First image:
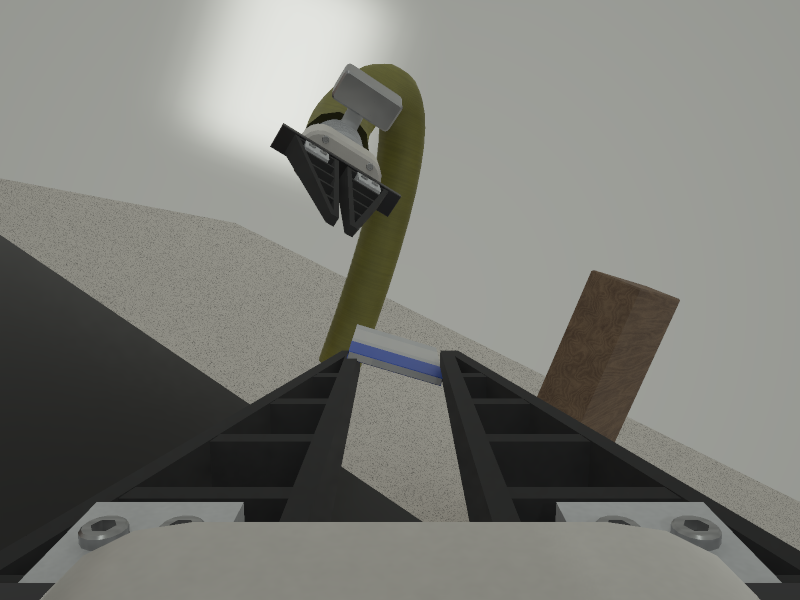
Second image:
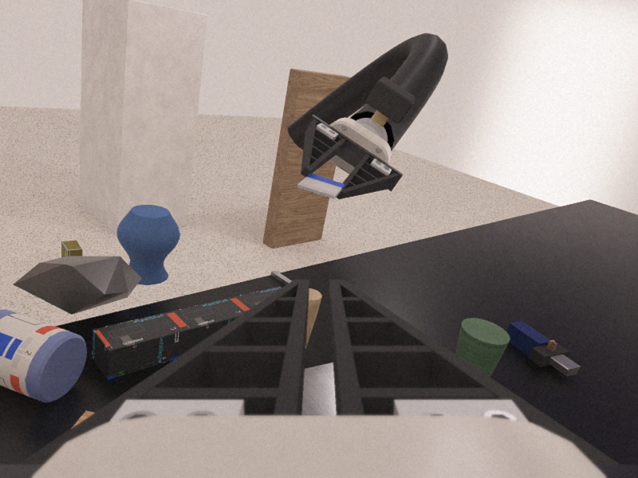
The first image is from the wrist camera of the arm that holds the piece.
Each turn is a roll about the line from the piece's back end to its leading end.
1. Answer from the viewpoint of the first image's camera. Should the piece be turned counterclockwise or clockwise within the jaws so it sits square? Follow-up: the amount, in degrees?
17° counterclockwise
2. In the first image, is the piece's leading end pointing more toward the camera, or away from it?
Away
